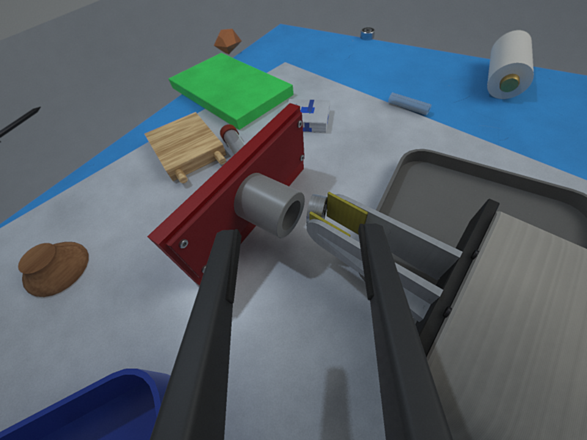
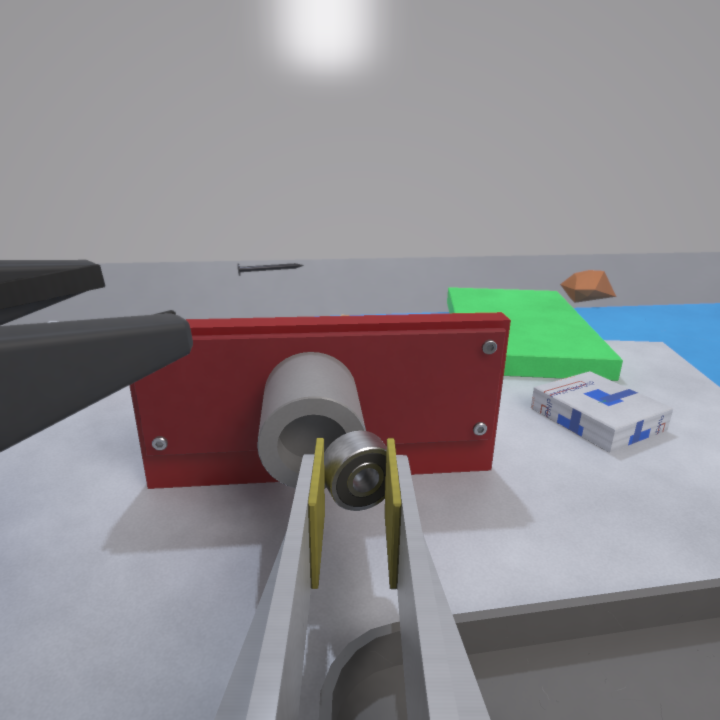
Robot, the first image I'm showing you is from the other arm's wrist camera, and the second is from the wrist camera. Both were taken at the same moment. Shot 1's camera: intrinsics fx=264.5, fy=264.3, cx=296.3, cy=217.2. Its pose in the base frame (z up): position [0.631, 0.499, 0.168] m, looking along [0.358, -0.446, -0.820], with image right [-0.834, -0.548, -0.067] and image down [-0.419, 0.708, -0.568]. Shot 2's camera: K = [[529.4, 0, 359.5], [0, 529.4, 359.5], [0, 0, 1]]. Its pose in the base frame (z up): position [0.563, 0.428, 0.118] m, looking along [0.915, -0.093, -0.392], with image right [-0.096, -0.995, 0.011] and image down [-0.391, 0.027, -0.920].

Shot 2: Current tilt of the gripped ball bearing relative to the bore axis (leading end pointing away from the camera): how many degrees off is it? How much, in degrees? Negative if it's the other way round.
-1

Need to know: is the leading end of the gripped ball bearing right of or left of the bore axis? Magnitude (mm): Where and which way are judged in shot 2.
10.6 mm right

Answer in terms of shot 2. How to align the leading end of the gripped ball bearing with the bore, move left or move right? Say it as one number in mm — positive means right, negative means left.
-10.6

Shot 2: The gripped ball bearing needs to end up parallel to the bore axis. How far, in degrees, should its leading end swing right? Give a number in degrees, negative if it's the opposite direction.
16

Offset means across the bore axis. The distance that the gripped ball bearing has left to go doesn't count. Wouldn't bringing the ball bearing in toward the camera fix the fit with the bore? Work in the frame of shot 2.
Yes

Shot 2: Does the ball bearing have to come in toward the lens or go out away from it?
in

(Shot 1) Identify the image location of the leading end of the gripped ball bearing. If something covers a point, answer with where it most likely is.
[310, 209]

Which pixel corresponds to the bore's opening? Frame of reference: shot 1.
[291, 215]

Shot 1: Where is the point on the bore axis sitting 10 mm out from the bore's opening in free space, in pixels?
[305, 222]

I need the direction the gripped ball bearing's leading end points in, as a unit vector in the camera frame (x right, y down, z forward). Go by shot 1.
[-0.95, -0.20, 0.22]

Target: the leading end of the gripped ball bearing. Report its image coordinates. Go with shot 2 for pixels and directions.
[353, 462]

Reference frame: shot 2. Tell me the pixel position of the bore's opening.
[313, 445]

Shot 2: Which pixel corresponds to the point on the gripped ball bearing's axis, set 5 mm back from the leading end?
[360, 472]

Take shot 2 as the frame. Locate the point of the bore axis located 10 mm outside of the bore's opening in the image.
[314, 466]

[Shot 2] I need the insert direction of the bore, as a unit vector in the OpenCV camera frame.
[-0.11, -0.39, 0.91]

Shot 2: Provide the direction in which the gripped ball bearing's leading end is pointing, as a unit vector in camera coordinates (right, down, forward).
[-0.37, -0.37, 0.85]

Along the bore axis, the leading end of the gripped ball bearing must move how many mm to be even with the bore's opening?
6.7 mm

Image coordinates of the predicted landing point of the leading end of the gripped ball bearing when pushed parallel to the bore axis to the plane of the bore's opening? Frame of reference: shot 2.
[351, 448]

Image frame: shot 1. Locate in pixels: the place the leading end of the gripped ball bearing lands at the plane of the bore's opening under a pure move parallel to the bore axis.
[301, 204]
